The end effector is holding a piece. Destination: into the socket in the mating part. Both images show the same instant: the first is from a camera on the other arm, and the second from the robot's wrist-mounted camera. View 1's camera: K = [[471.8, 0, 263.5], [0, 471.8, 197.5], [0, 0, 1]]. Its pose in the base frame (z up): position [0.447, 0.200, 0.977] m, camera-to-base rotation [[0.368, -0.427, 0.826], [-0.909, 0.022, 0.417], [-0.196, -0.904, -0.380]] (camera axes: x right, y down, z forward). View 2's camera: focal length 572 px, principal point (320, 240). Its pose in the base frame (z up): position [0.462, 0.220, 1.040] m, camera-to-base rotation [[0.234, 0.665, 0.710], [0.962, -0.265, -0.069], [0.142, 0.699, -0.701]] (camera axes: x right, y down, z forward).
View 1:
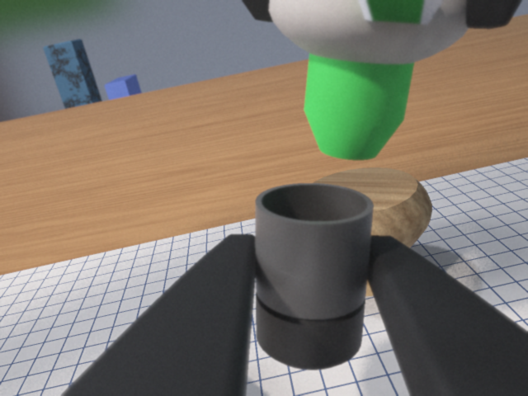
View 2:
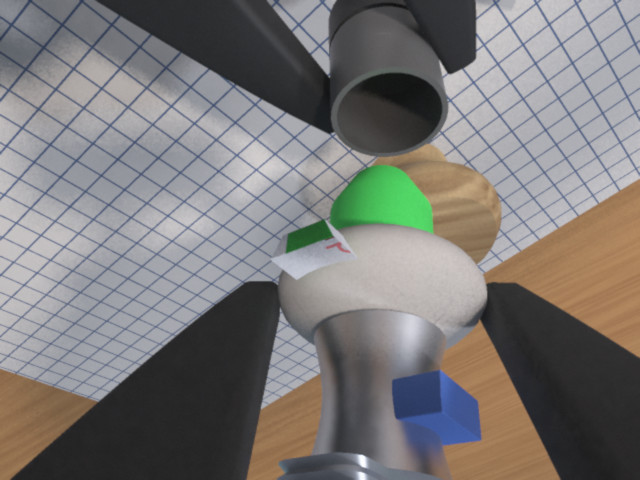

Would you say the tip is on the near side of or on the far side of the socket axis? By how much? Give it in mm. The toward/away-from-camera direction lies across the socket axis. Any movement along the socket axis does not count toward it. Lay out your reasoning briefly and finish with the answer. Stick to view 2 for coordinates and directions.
View 2: tip at (381, 185), socket at (389, 115)
View 1: tip at (348, 151), socket at (313, 201)
Let g be the gap along the axis, d the offset away from view 2's camera, and s the offset to the right in view 2
s ≈ -3.5 mm
In view 2 it looks 15.3 mm out along the axis: 0.67 g + 0.74 d + 0.01 s = 15.3
In view 1 it looks 12.0 mm out along the axis: 0.94 g + 0.33 d + 0.11 s = 12.0
Solving: g = 8.6 mm, d = 12.9 mm
Answer: 12.9 mm to the far side

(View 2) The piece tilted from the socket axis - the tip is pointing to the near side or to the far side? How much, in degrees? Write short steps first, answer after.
Tip at (381, 185)
50 mm back along its center line: (378, 393)
If it were straight, that would be at (401, 394)
The difference has a component of 2.1 px to the near side
At about 2.09 px/mm, that's 2.1 / 2.09 = 1.0 mm
Its back end leans asin(1.0 / 50) = 1° that way, so its tip points to the far side
Answer: 1° to the far side

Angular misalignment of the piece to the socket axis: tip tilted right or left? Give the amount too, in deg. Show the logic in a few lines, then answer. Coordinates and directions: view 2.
Tip at (381, 185)
50 mm back along its center line: (378, 393)
If it were straight, that would be at (401, 394)
The difference has a component of 22.4 px left
At about 5.62 px/mm, that's 22.4 / 5.62 = 4.0 mm
Its back end leans asin(4.0 / 50) = 5° that way, so its tip points right
Answer: 5° right
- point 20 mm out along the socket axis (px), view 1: (317, 110)
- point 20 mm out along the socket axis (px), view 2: (397, 183)
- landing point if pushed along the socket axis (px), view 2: (378, 157)
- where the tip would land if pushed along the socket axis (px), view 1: (345, 186)

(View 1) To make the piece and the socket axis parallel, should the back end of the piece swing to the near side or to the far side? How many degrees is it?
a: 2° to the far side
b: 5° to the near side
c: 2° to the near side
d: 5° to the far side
a

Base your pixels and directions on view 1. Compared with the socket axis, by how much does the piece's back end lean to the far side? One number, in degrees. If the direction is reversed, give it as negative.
-2
